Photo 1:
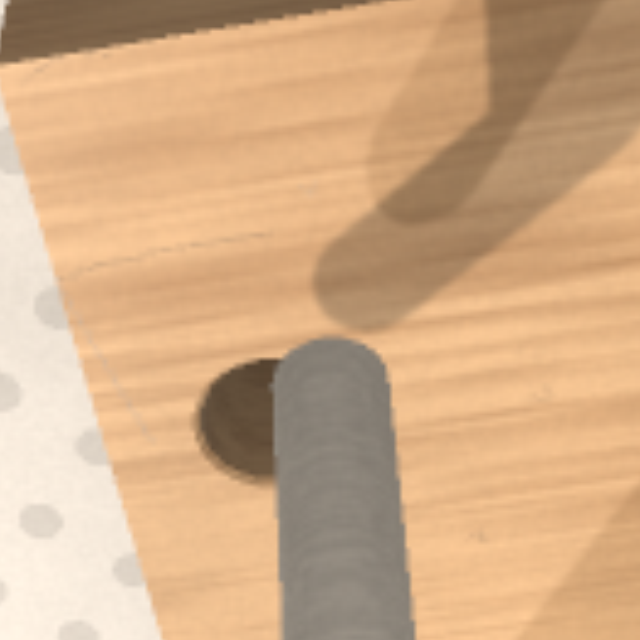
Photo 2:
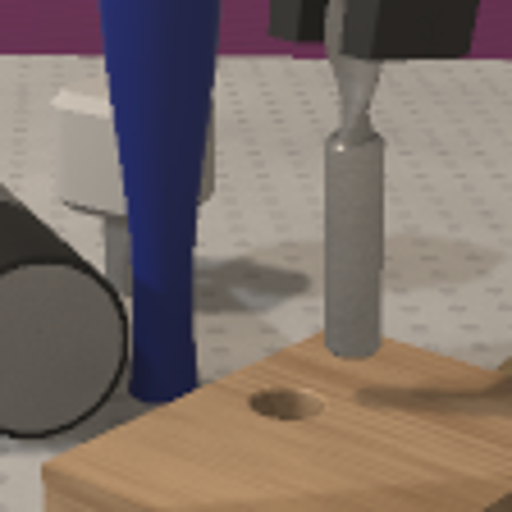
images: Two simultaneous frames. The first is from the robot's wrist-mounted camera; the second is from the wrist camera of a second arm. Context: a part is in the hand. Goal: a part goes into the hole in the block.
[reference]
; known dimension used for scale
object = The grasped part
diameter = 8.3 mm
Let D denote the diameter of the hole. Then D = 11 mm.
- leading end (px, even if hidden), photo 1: (330,377)
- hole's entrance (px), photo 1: (271,423)
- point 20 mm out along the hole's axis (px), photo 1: (274,587)
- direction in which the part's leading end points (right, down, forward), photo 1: [-0.05, -0.76, 0.65]
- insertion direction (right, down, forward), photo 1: [-0.04, -0.70, 0.71]
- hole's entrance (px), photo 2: (288,402)
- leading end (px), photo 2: (353,349)
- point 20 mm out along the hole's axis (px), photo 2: (292,273)
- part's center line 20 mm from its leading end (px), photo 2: (354,220)
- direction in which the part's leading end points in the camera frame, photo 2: [0.01, 0.81, 0.59]
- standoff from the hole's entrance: 7.5 mm
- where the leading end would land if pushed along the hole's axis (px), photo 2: (350,396)
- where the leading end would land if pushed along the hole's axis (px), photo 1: (327,321)
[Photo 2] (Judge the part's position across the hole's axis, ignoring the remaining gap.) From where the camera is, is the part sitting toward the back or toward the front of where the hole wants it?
back
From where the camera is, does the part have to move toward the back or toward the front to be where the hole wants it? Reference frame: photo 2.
front
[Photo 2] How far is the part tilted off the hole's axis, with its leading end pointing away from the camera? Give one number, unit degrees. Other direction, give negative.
+4
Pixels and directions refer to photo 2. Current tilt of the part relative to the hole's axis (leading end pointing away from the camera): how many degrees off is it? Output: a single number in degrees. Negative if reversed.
+4
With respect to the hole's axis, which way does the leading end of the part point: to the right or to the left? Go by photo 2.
right
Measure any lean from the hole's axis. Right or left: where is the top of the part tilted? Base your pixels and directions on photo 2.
left
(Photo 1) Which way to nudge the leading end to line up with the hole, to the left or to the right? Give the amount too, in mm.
left, 4.5 mm
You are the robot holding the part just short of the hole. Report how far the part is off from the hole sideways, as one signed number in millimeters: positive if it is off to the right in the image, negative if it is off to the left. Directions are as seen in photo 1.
+4.5 mm
